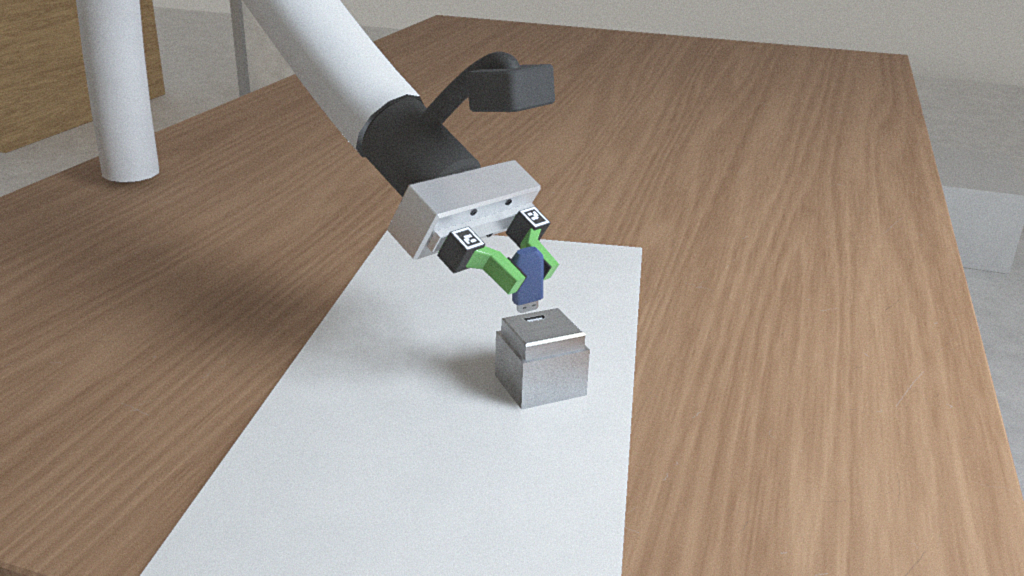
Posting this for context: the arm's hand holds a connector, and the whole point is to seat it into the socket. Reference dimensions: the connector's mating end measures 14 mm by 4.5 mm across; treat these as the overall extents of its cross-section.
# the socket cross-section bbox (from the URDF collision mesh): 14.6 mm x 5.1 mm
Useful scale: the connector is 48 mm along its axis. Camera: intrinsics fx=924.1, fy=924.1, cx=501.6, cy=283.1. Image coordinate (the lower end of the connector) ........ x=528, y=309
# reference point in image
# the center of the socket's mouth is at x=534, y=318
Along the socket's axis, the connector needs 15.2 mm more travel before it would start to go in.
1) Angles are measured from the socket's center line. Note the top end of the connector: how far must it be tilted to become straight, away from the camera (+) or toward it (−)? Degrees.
13°
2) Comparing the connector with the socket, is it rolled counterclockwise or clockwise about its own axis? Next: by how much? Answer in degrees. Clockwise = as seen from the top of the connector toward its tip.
3 deg clockwise
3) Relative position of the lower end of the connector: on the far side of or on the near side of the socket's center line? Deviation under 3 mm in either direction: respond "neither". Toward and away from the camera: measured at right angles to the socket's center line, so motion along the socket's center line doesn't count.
near side
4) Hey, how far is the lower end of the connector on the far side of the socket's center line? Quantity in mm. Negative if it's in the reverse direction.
-16.6
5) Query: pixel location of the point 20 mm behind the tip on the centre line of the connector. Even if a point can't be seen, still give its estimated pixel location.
x=527, y=285
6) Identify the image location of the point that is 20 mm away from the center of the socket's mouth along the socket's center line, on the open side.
x=536, y=291
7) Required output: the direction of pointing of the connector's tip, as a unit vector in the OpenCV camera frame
[0.03, 0.77, 0.63]
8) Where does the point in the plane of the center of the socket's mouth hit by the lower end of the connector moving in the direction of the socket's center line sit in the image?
x=527, y=330
